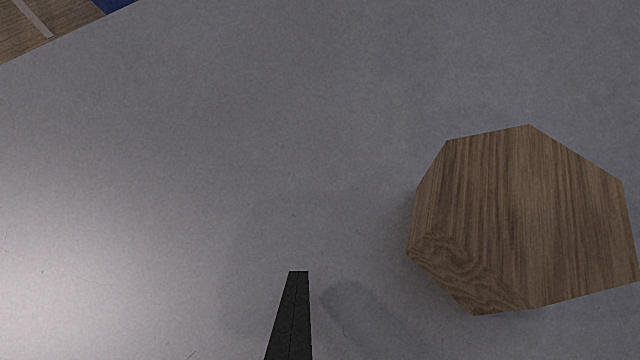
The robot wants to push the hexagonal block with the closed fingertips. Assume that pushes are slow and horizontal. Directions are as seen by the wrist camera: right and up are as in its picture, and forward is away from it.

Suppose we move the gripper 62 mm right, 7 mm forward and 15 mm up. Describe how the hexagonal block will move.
It slides along with almost no turn.
